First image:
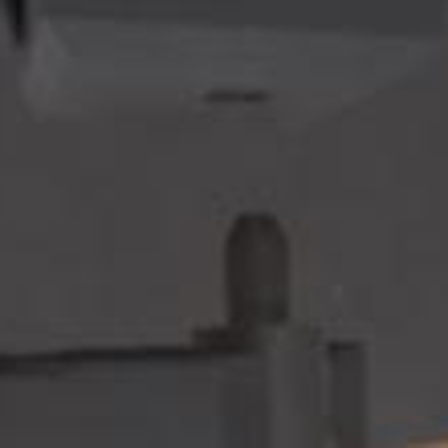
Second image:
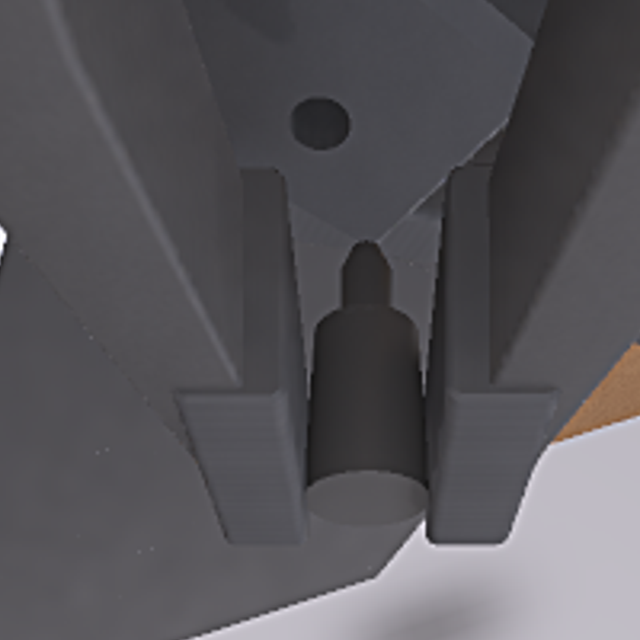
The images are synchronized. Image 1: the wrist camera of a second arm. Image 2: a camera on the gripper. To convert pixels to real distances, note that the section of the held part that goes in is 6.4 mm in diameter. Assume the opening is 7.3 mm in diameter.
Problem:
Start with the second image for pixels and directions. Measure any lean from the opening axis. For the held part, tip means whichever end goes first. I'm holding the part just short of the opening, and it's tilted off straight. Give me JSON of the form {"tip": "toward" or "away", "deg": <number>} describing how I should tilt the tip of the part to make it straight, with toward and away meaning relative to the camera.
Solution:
{"tip": "away", "deg": 3}
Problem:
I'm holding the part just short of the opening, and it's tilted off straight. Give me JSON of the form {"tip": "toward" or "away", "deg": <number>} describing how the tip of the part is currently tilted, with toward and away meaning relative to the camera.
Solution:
{"tip": "toward", "deg": 3}
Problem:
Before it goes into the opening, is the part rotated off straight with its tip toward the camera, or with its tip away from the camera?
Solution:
It's rotated with its tip toward the camera.
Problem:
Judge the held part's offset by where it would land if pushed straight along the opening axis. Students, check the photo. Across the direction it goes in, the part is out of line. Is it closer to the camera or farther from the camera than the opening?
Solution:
Farther
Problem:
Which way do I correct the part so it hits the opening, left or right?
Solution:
left
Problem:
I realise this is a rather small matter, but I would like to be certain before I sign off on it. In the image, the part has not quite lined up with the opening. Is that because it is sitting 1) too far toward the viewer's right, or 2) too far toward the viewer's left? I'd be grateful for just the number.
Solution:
1
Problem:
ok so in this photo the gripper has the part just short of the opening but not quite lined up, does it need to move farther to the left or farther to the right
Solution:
farther to the left
